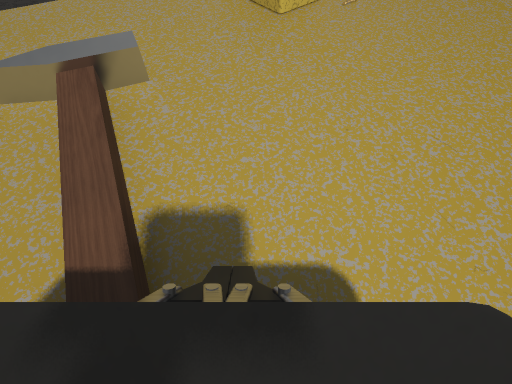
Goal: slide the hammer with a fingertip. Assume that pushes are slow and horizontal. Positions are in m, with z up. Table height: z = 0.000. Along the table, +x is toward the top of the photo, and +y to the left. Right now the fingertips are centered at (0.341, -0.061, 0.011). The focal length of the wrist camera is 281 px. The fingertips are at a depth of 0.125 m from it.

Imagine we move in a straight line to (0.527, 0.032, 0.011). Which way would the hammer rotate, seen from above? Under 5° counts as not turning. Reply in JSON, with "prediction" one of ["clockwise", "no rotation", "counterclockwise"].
{"prediction": "counterclockwise"}

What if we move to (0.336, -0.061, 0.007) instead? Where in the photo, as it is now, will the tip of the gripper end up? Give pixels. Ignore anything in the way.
(232, 292)

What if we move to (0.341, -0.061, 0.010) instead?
(233, 277)
